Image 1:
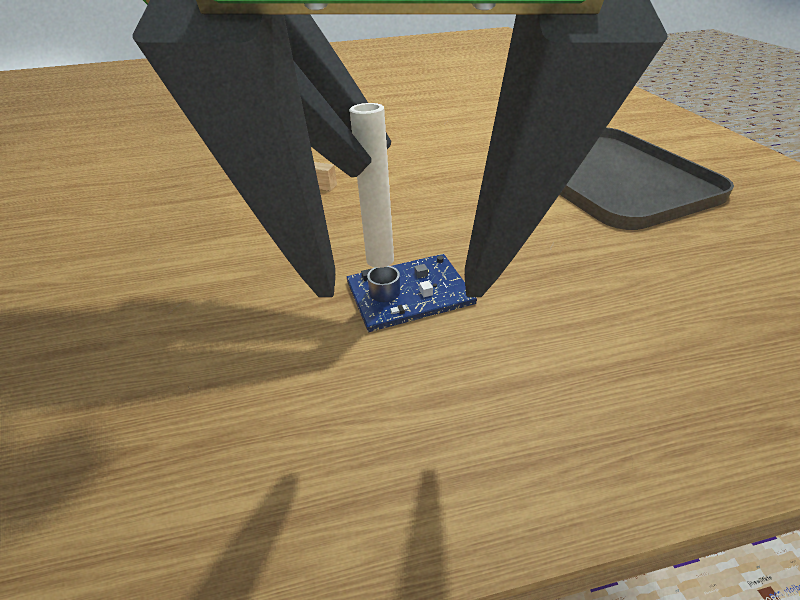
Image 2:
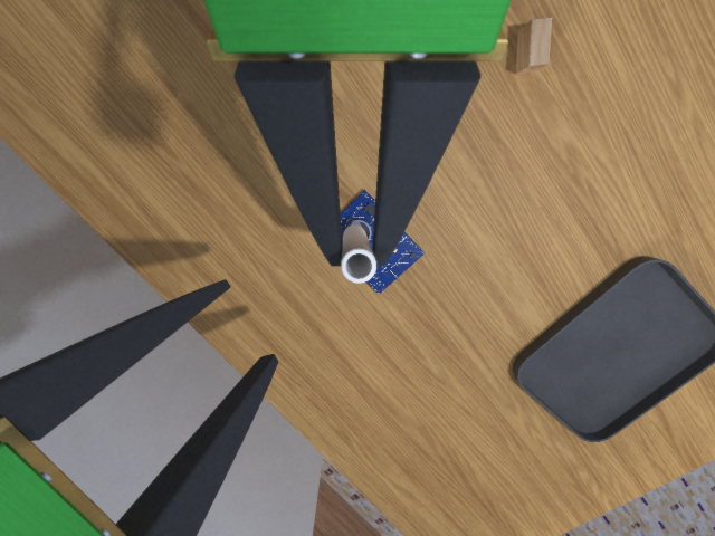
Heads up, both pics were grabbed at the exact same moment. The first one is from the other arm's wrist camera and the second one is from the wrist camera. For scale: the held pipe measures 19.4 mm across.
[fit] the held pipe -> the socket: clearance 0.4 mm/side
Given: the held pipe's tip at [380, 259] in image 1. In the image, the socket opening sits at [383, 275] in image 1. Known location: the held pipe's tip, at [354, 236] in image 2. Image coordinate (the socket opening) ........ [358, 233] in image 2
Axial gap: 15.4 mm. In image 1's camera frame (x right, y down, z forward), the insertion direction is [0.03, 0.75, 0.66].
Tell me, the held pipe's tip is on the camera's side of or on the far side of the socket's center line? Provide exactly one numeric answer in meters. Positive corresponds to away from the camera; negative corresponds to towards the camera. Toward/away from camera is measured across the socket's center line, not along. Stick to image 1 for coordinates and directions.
-0.0025
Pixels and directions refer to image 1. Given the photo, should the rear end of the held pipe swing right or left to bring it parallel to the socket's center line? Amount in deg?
right, 1°
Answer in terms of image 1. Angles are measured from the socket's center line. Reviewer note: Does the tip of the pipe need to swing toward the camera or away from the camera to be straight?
The tip needs to swing 3° away from the camera.
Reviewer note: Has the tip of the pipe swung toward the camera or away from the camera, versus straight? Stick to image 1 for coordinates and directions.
The tip has swung 3° toward the camera.
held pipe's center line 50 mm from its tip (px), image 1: [374, 192]
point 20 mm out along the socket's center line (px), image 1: [381, 252]
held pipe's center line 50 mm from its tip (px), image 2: [356, 247]
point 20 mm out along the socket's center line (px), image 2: [358, 237]
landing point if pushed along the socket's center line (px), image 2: [355, 233]
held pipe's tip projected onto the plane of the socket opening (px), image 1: [381, 277]
